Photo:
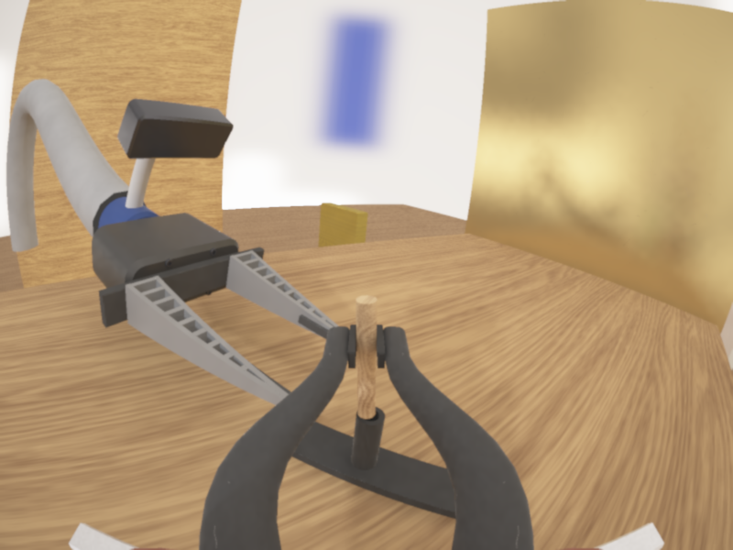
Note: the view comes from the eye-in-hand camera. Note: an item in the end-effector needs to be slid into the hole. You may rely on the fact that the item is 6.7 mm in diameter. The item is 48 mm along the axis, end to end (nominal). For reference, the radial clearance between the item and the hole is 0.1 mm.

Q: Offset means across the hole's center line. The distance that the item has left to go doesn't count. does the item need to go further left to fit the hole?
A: no
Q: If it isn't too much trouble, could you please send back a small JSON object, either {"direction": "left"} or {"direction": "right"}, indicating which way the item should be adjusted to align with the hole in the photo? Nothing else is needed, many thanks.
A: {"direction": "right"}
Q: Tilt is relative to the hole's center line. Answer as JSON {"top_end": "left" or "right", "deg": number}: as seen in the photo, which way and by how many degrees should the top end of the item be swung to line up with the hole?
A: {"top_end": "right", "deg": 5}
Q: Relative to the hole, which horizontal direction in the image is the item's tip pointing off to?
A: Right
